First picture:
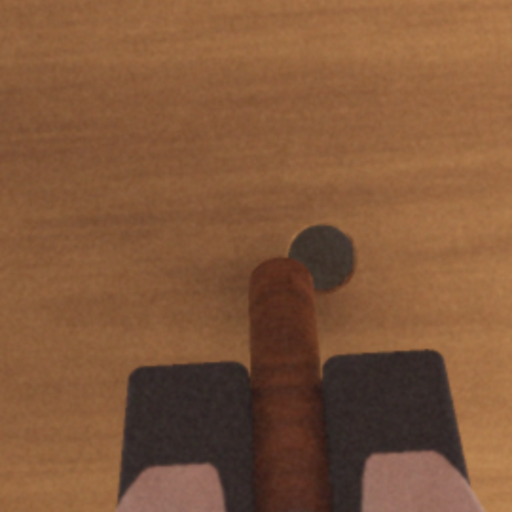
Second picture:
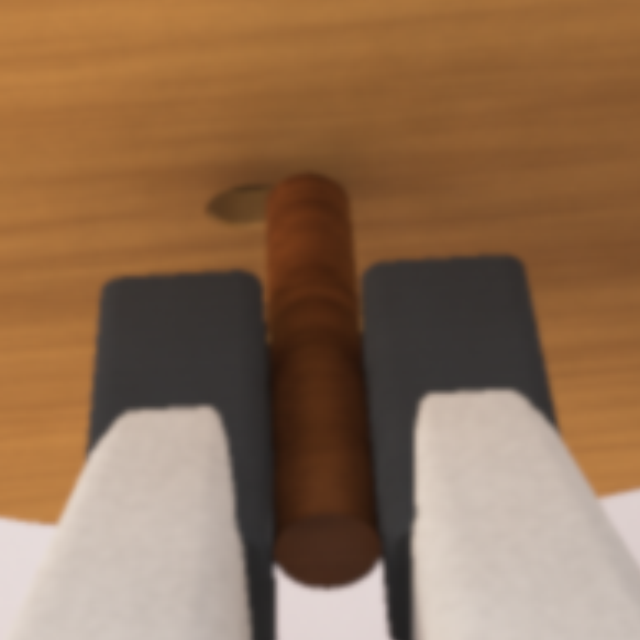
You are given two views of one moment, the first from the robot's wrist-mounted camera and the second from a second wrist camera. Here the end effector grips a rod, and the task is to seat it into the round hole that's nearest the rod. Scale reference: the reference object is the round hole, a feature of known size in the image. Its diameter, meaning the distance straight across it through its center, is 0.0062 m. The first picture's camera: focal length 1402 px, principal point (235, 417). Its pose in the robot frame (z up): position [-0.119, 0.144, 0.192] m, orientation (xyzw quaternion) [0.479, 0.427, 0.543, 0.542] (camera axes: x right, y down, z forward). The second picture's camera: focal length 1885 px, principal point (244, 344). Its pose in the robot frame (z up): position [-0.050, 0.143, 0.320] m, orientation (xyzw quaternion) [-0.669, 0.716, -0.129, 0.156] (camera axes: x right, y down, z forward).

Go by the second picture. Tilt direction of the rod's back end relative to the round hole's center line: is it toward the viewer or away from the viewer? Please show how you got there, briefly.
If it were straight, the rod would be seen about 63° from end-on
It's seen about 34° from end-on
Its back end leans 63 - 34 = 29° toward the viewer, so its tip points away from the viewer
=> toward

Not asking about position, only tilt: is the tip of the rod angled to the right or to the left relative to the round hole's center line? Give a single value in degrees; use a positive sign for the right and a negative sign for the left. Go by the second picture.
1

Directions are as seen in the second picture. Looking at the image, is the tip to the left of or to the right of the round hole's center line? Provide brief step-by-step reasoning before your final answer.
Tip at (307, 208), round hole at (252, 207)
Gap along the axis ≈ 1.6 mm
Pushed straight in, it lands at (305, 189)
Its miss has a component of 55.0 px to the right
Scale that way ≈ 14.25 px/mm
Offset = 55.0 / 14.25 = 3.9 mm
=> right

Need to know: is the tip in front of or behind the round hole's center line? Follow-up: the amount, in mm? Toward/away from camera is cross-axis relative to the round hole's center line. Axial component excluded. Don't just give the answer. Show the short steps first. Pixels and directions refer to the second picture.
Tip at (307, 208), round hole at (252, 207)
Gap along the axis ≈ 1.6 mm
Pushed straight in, it lands at (305, 189)
Its miss has a component of 13.9 px toward the viewer
Scale that way ≈ 6.59 px/mm
Offset = 13.9 / 6.59 = 2.1 mm
=> 2.1 mm in front
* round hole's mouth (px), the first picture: (321, 258)
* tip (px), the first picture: (280, 285)
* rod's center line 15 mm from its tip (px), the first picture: (286, 383)
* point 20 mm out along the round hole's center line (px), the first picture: (322, 275)
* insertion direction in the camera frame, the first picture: [0.05, -0.18, 0.98]
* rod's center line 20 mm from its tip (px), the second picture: (318, 393)
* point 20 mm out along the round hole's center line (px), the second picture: (272, 472)
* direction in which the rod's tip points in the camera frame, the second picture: [-0.01, -0.62, 0.78]
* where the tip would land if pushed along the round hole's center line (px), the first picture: (281, 283)
